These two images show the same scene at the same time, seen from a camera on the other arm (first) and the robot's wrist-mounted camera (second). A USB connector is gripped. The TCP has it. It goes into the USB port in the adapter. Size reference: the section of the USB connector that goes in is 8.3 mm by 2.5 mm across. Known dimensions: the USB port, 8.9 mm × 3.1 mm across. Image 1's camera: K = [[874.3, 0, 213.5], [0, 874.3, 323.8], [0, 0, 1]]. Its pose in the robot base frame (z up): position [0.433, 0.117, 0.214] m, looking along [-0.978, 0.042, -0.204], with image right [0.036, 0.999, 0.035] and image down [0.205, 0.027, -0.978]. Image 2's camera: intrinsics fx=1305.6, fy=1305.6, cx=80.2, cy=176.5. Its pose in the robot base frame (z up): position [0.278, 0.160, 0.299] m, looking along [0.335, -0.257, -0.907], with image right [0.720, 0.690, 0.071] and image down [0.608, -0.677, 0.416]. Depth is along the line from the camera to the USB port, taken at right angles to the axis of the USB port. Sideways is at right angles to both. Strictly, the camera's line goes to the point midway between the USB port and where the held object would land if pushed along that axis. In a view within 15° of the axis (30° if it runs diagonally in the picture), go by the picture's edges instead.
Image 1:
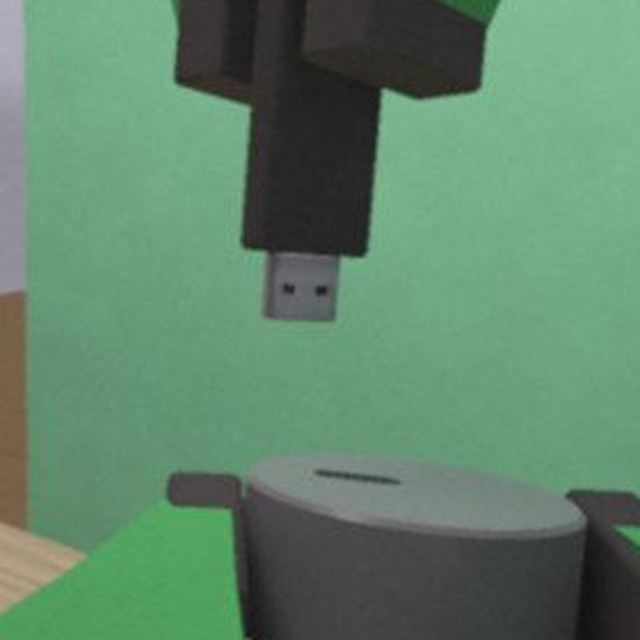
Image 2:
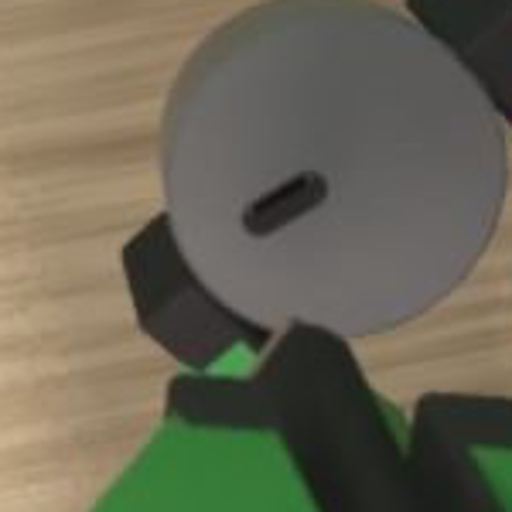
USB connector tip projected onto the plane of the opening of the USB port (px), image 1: (284, 479)
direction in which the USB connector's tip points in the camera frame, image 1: [-0.07, 0.99, 0.11]
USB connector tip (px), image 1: (298, 320)
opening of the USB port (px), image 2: (284, 204)
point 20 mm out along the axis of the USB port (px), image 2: (314, 267)
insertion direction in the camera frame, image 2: [0.01, -0.27, 0.96]
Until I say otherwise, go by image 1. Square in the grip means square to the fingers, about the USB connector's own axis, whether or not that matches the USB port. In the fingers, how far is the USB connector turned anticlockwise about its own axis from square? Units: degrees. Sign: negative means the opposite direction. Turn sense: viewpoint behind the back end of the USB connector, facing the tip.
-27
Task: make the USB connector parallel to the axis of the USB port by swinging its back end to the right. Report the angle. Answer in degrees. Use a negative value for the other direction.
0
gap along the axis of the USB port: 17.0 mm
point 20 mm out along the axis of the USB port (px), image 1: (373, 299)
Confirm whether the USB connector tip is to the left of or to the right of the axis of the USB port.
left
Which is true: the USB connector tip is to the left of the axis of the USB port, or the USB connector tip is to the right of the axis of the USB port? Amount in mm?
left, 7.8 mm
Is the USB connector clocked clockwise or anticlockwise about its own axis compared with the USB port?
anticlockwise
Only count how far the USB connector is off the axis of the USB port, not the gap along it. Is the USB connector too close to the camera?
Yes.
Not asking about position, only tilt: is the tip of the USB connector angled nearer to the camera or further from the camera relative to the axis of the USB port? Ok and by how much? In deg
further, 4°
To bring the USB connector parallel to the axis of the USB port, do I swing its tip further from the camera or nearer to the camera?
nearer
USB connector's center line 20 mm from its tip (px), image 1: (314, 128)
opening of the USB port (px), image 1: (356, 477)
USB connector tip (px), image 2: (275, 351)
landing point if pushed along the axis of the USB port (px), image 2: (254, 288)
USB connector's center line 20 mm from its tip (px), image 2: (316, 464)
